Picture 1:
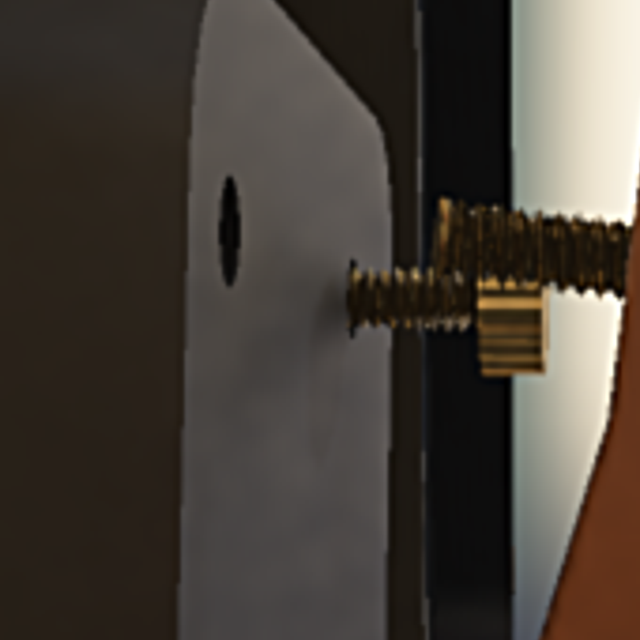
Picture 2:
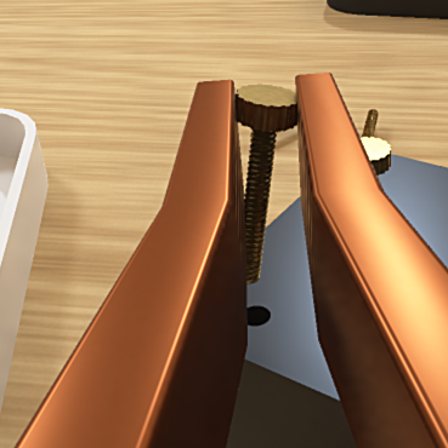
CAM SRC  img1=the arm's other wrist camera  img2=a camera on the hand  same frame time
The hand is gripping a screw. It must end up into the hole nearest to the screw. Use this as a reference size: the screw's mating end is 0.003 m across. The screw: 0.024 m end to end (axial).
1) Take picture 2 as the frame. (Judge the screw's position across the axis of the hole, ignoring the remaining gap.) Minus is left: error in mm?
-1 mm
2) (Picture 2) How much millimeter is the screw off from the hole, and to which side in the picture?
1 mm to the left
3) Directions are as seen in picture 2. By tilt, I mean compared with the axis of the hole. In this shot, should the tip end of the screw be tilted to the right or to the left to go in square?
It should be tilted to the right.
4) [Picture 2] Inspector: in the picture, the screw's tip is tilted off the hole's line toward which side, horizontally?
Left
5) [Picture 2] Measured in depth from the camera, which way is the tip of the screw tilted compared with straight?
Toward the camera
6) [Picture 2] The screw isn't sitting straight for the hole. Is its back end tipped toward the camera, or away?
Away
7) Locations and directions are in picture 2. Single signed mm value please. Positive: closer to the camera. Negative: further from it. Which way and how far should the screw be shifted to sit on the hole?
-1
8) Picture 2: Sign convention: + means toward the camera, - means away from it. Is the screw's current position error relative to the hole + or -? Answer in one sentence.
The error is +.
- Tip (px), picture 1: [435, 239]
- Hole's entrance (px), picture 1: [230, 231]
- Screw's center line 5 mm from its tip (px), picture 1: [578, 255]
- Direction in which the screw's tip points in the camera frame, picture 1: [-0.96, -0.10, -0.25]
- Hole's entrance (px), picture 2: [255, 315]
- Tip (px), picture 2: [247, 277]
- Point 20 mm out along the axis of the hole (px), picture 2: [244, 183]
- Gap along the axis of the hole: 7 mm
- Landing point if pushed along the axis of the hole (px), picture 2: [251, 323]
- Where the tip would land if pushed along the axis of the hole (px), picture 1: [222, 236]
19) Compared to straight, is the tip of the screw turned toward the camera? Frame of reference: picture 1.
Yes
